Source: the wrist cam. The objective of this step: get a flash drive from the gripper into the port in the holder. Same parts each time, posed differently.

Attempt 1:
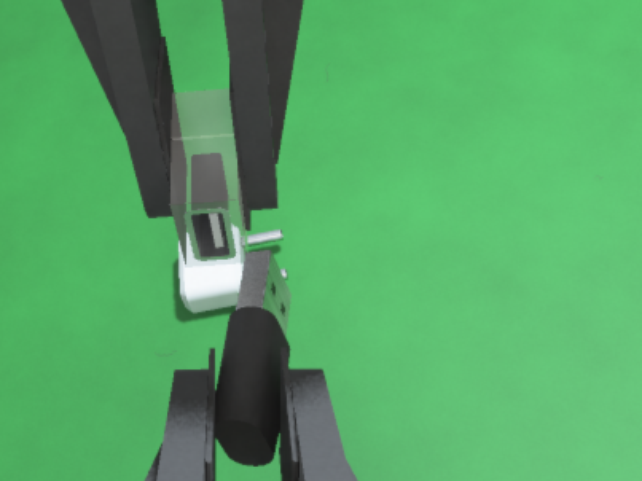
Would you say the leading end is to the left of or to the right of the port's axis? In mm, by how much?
9.3 mm right
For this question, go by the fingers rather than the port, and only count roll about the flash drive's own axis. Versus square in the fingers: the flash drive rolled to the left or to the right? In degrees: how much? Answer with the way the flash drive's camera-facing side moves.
19 deg left
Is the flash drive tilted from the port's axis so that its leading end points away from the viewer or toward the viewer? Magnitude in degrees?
7 deg away
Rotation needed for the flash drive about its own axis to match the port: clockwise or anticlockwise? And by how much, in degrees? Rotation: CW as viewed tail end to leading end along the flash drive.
14 deg clockwise
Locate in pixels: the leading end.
(269, 273)
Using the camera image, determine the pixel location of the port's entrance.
(210, 235)

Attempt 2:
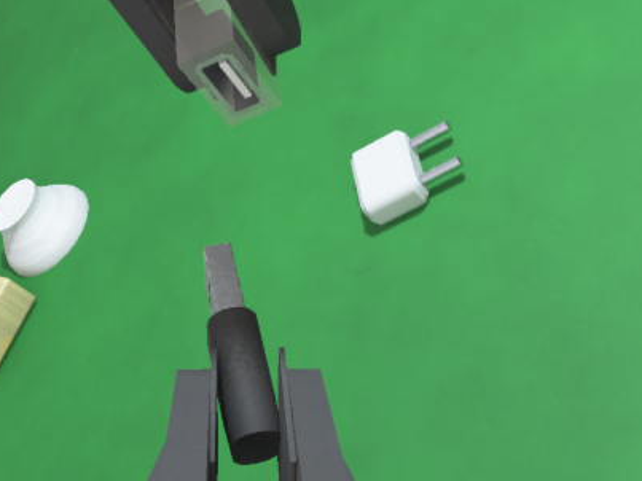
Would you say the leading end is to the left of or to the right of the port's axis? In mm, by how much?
5.0 mm left
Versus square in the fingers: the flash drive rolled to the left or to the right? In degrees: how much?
0 deg
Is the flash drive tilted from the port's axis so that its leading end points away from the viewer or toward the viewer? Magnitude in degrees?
3 deg toward
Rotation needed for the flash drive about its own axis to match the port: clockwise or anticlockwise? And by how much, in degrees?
28 deg anticlockwise
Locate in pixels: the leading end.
(217, 263)
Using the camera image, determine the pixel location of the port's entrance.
(231, 85)

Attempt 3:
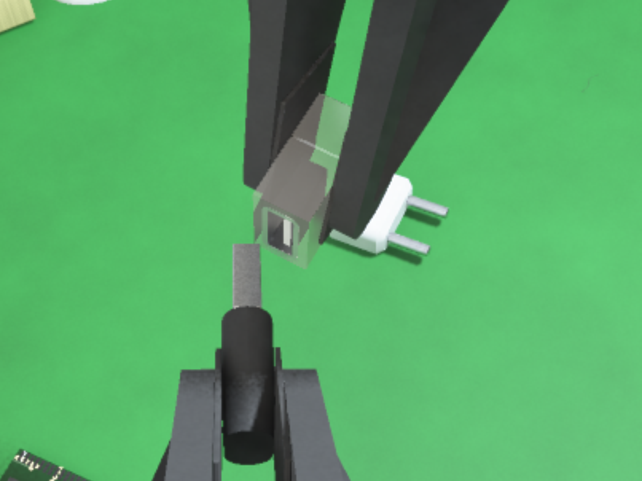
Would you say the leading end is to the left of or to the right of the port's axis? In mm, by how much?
2.2 mm left
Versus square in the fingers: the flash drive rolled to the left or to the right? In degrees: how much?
0 deg
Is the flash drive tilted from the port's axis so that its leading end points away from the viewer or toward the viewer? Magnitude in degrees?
16 deg away
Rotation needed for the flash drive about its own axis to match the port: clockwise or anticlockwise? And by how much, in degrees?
0 deg
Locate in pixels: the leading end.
(245, 262)
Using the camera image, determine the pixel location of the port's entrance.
(280, 233)

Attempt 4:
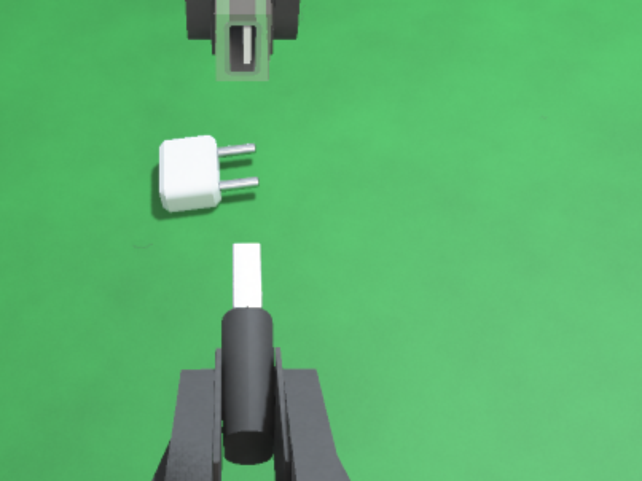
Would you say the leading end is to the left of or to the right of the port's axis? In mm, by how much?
0.0 mm
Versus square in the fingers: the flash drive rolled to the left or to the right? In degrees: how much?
0 deg
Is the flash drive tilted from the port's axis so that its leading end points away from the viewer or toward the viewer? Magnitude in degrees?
0 deg
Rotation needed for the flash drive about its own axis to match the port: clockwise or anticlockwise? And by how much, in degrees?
0 deg
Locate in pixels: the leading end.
(245, 262)
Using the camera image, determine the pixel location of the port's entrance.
(242, 49)

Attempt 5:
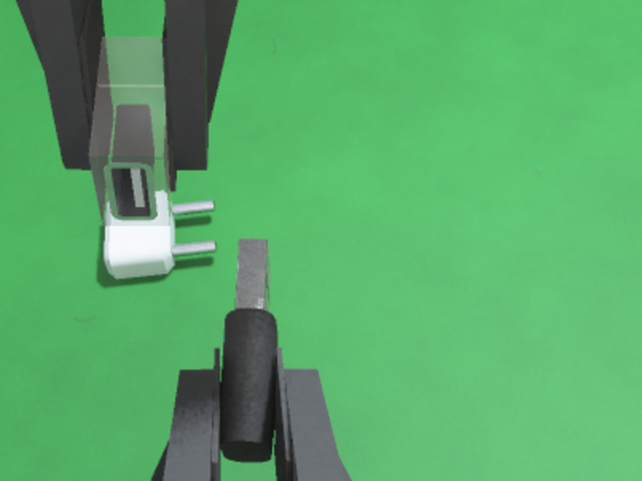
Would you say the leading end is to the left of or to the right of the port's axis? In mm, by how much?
19.5 mm right
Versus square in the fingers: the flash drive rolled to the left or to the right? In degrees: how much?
5 deg left
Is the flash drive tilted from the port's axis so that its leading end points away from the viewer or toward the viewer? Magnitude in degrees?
7 deg toward
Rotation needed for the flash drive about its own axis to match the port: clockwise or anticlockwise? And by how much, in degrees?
5 deg clockwise
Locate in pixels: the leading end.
(255, 254)
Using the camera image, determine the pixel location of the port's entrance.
(131, 193)

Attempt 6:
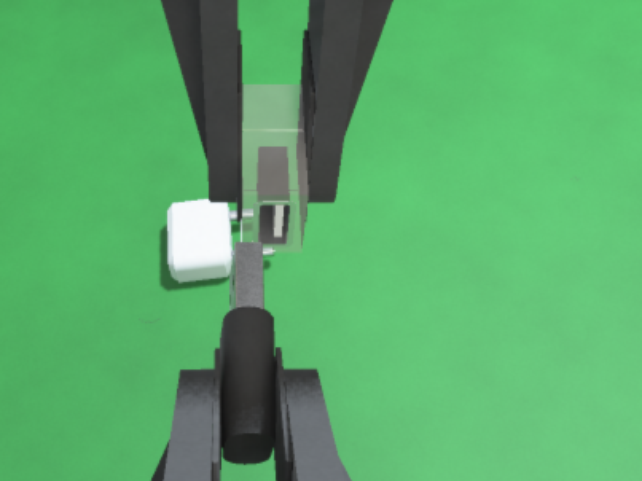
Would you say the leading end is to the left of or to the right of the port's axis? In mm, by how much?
4.8 mm left
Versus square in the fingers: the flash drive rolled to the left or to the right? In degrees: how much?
4 deg right
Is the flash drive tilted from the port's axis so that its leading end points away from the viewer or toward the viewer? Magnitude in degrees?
0 deg
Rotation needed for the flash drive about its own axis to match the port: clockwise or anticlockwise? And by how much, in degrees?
4 deg anticlockwise
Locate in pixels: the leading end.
(245, 260)
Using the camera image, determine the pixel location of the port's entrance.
(273, 225)

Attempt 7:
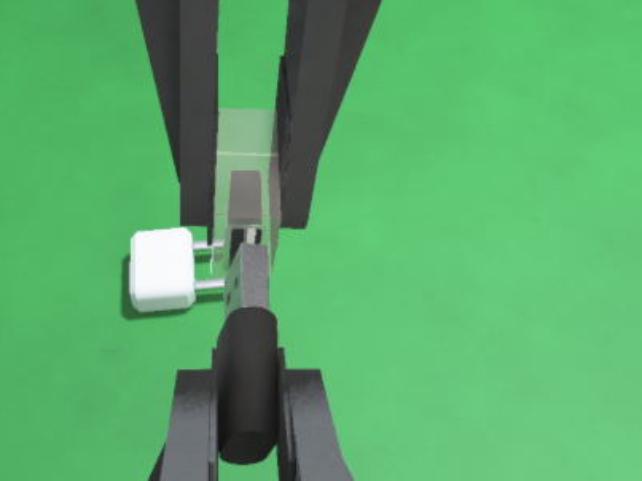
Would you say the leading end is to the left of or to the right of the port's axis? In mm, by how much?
0.1 mm right
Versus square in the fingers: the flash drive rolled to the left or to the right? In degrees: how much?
14 deg right
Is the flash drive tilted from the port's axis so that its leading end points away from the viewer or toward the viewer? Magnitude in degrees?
0 deg
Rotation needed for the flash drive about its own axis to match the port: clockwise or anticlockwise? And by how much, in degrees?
11 deg anticlockwise
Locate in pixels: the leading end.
(245, 262)
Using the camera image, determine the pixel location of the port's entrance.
(244, 249)

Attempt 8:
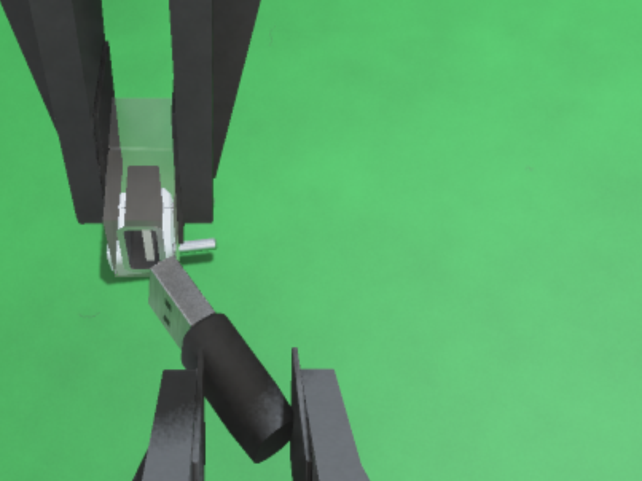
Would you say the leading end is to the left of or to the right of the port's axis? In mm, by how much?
3.0 mm right
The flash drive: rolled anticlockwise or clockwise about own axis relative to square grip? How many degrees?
7 deg clockwise
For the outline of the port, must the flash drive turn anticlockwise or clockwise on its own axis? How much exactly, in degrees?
6 deg anticlockwise
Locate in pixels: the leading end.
(160, 279)
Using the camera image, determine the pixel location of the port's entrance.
(142, 250)
